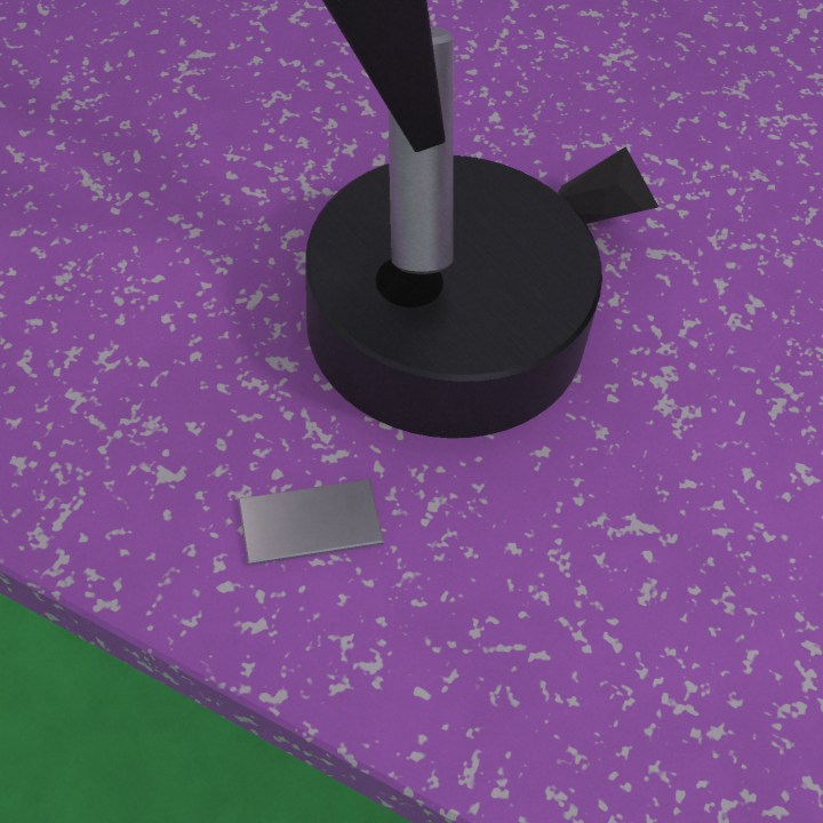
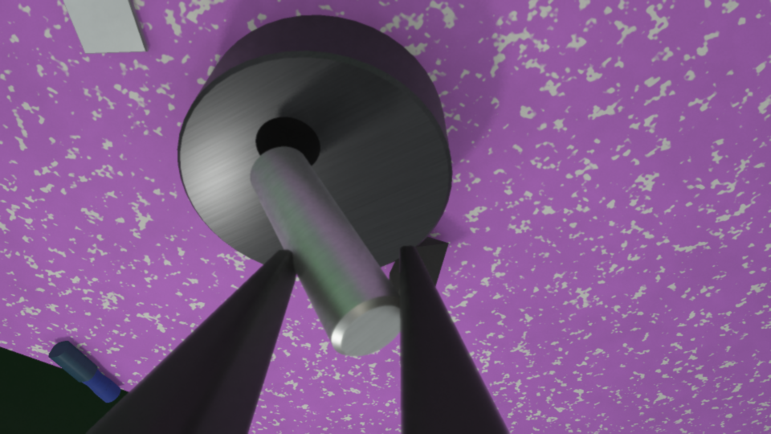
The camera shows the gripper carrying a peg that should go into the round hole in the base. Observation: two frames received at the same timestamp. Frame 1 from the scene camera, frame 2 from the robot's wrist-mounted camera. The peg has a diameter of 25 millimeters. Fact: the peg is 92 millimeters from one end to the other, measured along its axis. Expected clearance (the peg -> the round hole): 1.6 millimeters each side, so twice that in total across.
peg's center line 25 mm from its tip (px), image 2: [298, 204]
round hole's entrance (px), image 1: [409, 281]

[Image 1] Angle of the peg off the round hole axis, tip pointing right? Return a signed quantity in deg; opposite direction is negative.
+6
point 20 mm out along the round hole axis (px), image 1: [412, 248]

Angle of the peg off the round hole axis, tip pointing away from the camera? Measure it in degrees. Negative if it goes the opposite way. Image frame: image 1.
-26

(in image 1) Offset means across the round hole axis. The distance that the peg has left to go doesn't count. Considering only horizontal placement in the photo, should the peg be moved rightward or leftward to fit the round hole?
It should be moved leftward.

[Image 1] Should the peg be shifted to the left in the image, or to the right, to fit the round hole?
It should be shifted to the left.

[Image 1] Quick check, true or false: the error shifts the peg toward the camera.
True
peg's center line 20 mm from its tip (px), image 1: [421, 217]
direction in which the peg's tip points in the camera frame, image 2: [-0.44, -0.58, 0.68]
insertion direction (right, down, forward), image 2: [0.01, -0.64, 0.77]
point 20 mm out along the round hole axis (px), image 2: [280, 172]
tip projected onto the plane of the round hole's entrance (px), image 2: [283, 153]
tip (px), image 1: [422, 264]
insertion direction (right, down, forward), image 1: [-0.06, 0.56, 0.82]
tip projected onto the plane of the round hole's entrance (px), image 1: [420, 285]
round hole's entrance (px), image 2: [288, 145]
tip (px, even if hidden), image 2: [278, 170]
